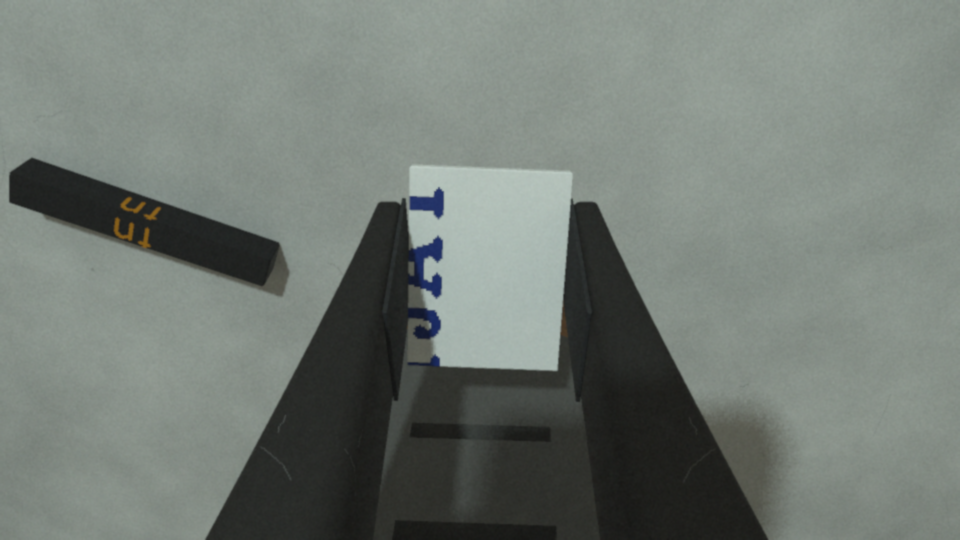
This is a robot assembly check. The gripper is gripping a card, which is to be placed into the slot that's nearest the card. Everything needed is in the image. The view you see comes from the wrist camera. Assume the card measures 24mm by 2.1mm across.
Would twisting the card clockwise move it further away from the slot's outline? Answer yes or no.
No

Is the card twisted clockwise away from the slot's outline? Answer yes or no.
No

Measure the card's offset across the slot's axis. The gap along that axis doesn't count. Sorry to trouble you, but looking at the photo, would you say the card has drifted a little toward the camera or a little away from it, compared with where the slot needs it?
toward

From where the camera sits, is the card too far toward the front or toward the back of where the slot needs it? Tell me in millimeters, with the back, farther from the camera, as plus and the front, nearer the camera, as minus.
-4.7 mm

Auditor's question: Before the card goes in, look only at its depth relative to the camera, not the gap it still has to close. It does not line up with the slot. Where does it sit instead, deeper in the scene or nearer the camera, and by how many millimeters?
Nearer the camera, 4.7 mm

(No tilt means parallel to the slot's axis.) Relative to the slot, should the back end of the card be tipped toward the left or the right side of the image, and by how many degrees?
Toward the left side, 2.2 degrees

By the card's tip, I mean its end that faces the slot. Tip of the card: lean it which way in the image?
Right

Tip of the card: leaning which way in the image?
Left

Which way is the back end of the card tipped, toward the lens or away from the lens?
Away from the lens

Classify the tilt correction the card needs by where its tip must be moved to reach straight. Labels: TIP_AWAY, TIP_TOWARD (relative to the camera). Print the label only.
TIP_AWAY
